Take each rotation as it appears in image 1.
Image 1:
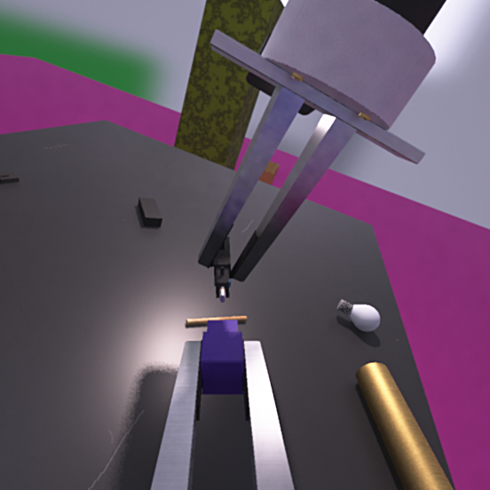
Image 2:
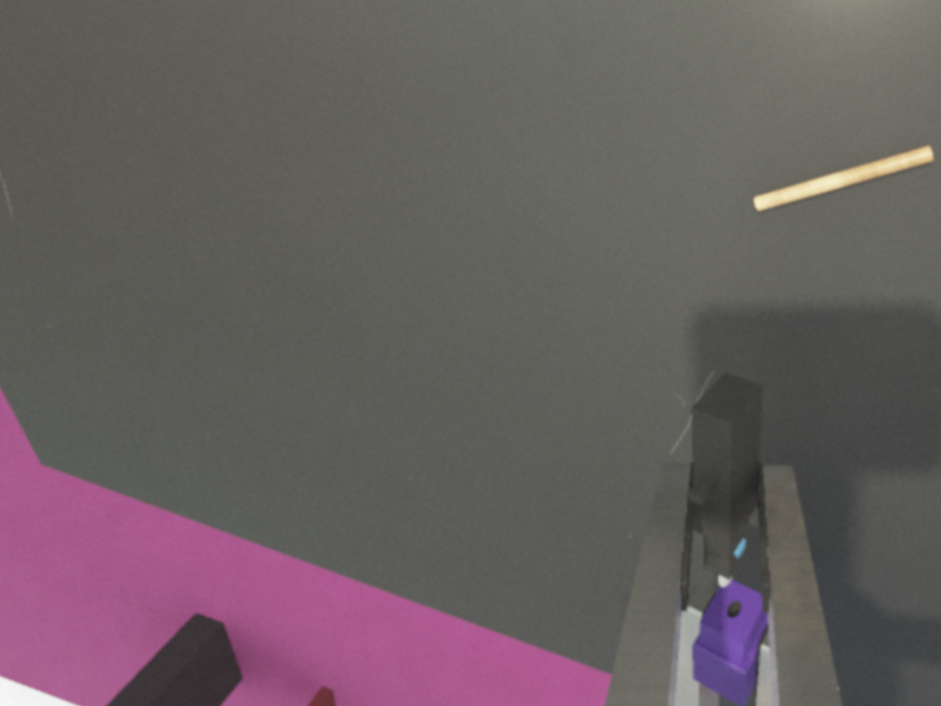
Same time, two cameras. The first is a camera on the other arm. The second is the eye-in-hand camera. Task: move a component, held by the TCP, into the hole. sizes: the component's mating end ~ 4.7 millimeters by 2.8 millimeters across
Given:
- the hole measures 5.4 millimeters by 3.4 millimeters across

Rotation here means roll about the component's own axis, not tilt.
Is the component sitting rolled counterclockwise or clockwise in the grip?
counterclockwise
